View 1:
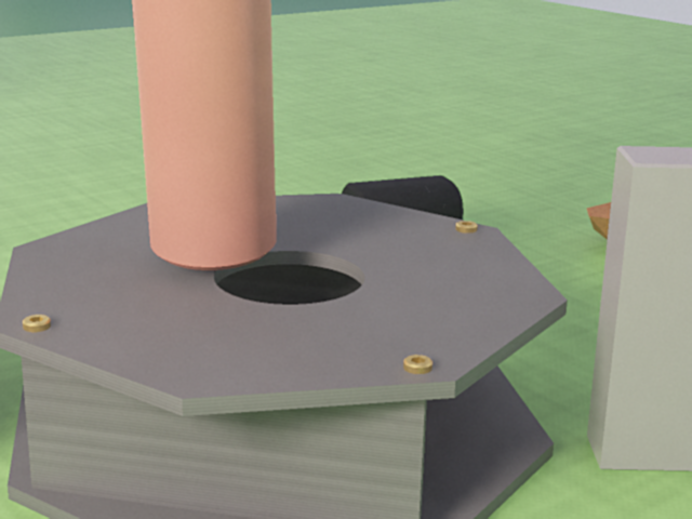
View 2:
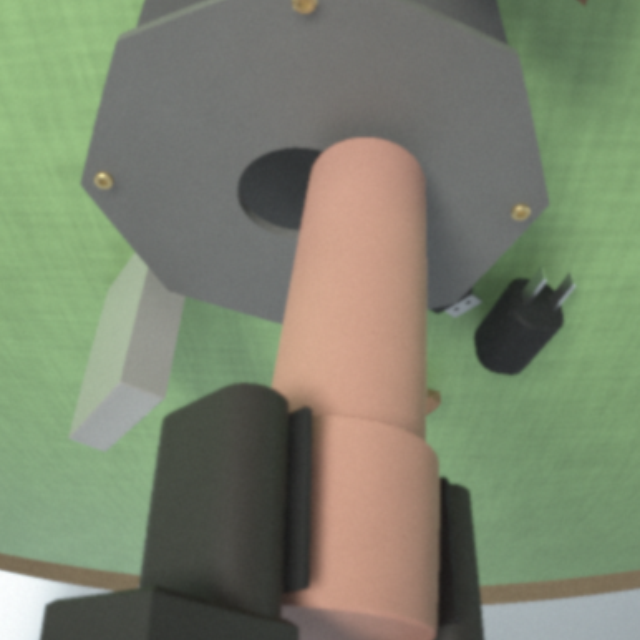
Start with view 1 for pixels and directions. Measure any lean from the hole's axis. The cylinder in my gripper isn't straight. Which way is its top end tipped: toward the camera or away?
Toward the camera.
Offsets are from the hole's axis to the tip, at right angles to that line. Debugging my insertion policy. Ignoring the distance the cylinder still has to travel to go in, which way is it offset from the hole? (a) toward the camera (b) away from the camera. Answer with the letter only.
b
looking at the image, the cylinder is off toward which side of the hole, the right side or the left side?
the left side
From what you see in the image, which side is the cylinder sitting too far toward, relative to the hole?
The left
